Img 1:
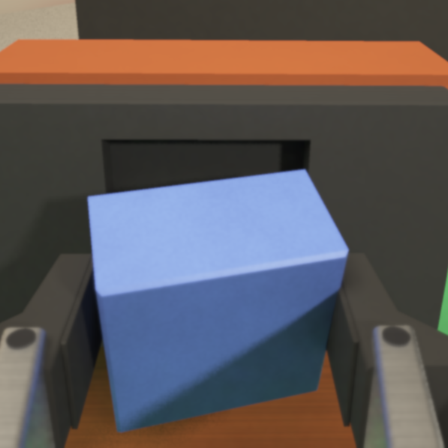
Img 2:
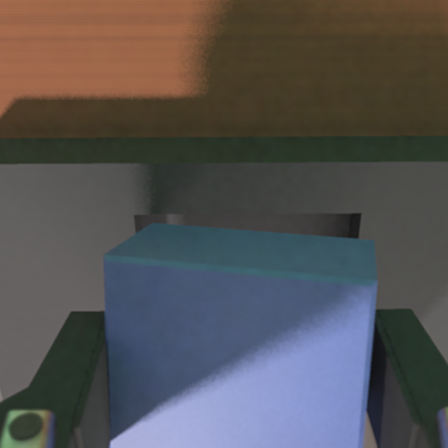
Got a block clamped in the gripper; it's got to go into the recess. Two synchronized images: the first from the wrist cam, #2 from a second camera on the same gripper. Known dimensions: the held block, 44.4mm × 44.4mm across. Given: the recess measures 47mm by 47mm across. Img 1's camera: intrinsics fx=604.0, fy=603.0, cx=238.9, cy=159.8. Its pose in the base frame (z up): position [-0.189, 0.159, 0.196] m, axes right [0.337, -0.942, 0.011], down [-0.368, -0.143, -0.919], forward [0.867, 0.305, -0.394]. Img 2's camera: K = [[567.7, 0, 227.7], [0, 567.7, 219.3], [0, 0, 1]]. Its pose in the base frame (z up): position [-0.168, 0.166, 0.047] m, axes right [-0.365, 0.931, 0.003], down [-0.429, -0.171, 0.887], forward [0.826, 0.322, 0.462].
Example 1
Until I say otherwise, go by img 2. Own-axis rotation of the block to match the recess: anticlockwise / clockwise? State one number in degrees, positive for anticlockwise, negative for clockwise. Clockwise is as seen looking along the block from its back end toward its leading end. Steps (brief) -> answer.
Across its leading end, its midline runs from [158, 321] to [360, 345]
Matched to the recess, that would run from [158, 321] to [360, 345]
So it's rolled about 0°
Final answer: 0

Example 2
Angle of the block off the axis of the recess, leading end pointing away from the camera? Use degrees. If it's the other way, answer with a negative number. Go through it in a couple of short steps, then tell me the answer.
Leading end at [255, 333]
20 mm back along its center line: [235, 380]
If it were straight, that would be at [261, 405]
The difference has a component of 22.1 px nearer to the camera
At about 4.23 px/mm, that's 22.1 / 4.23 = 5.2 mm
Its back end leans asin(5.2 / 20) = 15° that way, so its leading end points further from the camera
Final answer: 15

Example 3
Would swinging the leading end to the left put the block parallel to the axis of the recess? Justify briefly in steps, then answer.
Leading end at [255, 333]
20 mm back along its center line: [235, 380]
If it were straight, that would be at [261, 405]
The difference has a component of 23.9 px to the left
At about 5.68 px/mm, that's 23.9 / 5.68 = 4.2 mm
Its back end leans asin(4.2 / 20) = 12° that way, so its leading end points to the right
Final answer: Yes

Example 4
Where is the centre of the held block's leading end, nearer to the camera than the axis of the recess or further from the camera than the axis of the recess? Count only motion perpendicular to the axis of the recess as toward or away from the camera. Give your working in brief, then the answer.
Img 2: leading end at [255, 333], recess at [246, 306]
Img 1: leading end at [199, 256], recess at [207, 230]
Let g be the gap along the axis, d the offset away from img 2's camera, and s the offset to the right in img 2
s ≈ 1.6 mm
In img 2 it looks 5.5 mm out along the axis: 0.59 g + 0.81 d - 0.01 s = 5.5
In img 1 it looks 5.9 mm out along the axis: 0.5 g - 0.86 d + 0.11 s = 5.9
Solving: g = 10.3 mm, d = -0.7 mm
Final answer: Nearer

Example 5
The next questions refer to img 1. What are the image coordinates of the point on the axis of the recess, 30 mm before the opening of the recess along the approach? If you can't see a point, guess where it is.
[203, 308]

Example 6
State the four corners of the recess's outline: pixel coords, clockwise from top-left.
[101, 139], [310, 139], [300, 310], [115, 311]

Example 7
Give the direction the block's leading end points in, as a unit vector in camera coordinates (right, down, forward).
[-0.25, -0.60, 0.76]

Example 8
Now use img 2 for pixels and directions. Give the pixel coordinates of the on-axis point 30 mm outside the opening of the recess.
[252, 407]

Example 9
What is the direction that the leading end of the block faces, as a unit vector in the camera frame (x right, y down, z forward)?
[0.22, -0.22, 0.95]

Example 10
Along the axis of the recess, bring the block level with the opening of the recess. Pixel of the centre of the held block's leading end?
[253, 304]

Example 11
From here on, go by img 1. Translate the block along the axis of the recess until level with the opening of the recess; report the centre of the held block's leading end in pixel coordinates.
[201, 233]

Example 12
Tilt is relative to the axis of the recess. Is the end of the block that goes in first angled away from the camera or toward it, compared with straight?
toward

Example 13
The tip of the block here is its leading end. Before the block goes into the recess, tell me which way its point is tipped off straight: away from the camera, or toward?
Toward
